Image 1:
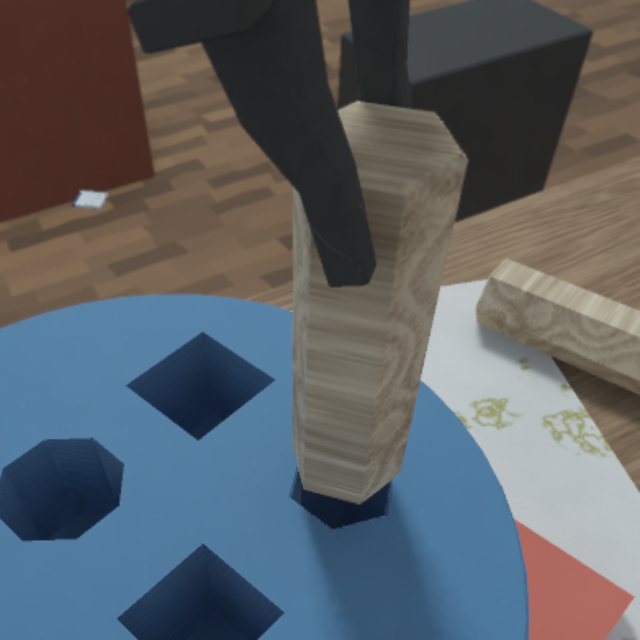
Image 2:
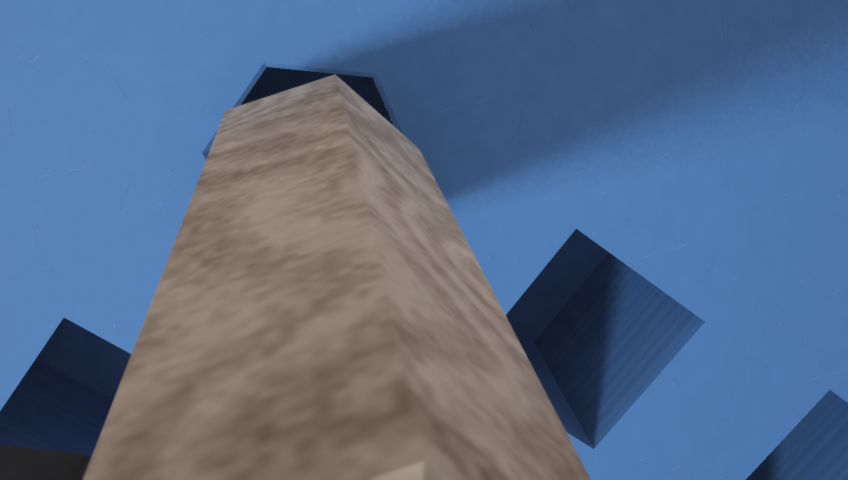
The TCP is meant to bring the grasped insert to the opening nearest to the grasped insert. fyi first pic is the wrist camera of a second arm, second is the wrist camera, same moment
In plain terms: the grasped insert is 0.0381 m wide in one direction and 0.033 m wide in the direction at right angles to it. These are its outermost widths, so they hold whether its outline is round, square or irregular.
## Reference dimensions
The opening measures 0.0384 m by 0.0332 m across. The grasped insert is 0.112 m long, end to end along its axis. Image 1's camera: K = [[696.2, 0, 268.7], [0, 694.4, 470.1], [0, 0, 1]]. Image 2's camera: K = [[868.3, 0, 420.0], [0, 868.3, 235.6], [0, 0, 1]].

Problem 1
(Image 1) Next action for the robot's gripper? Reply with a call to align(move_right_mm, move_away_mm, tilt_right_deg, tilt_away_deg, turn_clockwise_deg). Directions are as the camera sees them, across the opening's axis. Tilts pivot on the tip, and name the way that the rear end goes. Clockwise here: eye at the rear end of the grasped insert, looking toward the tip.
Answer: align(0.0, -0.1, 0, 0, 24)
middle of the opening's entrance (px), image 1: (342, 483)
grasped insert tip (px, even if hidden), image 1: (345, 461)
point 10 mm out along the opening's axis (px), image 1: (344, 466)
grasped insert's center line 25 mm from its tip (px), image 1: (350, 412)
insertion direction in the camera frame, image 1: [0.02, 0.60, 0.80]
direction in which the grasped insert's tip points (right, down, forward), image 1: [0.02, 0.60, 0.80]
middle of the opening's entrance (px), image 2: (312, 161)
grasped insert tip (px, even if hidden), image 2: (313, 181)
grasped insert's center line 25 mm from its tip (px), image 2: (316, 229)
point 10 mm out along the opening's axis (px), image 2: (313, 176)
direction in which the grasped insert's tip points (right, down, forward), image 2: [-0.13, -0.34, 0.93]
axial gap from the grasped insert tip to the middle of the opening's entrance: 12.9 mm
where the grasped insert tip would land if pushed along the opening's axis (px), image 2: (312, 161)
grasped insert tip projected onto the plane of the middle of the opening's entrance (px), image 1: (342, 483)
